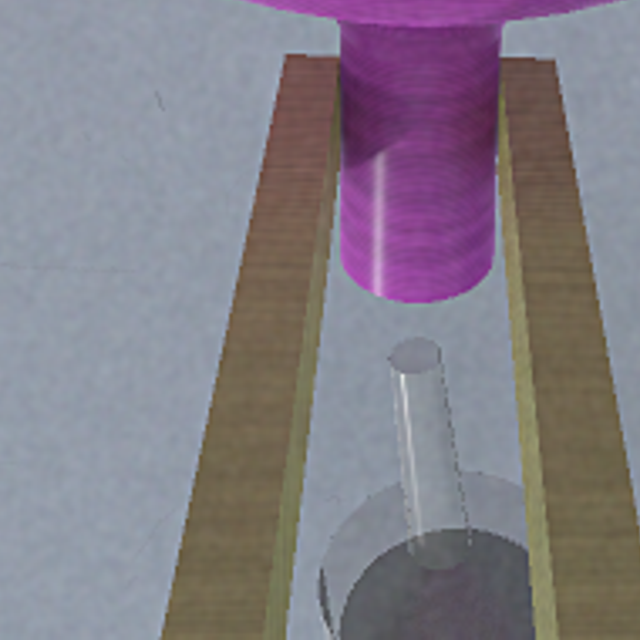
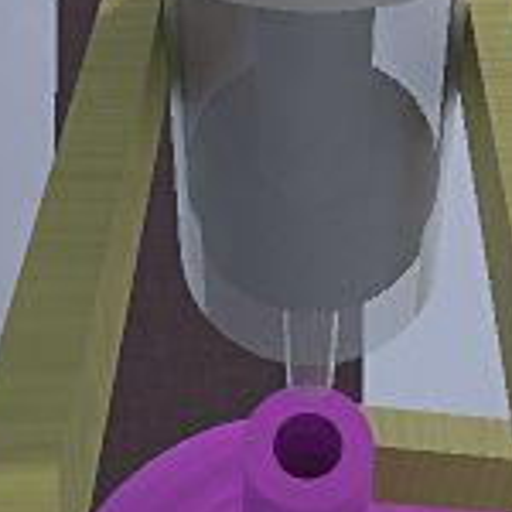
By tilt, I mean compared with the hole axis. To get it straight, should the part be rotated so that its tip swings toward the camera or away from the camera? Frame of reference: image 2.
Toward the camera
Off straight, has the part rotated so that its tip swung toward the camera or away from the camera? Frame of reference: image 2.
Away from the camera
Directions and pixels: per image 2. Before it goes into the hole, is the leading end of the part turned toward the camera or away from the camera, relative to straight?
away
